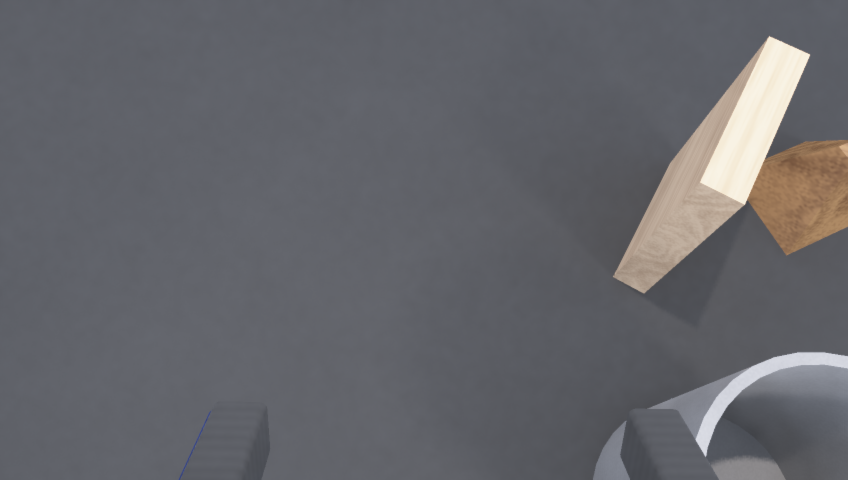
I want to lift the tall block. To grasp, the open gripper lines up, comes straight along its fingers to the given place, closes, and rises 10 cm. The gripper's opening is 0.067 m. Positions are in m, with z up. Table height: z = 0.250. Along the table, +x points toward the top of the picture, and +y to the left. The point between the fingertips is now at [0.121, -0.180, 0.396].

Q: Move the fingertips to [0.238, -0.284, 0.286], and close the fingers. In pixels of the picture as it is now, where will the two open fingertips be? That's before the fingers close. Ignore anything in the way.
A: [597, 167] and [756, 171]

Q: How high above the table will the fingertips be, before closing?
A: 0.036 m

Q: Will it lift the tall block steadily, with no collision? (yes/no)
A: yes

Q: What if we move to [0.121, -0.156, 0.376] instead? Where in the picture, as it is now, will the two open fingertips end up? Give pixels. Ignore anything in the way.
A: [176, 437] and [486, 442]

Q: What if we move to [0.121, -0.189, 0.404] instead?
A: [312, 422] and [687, 428]
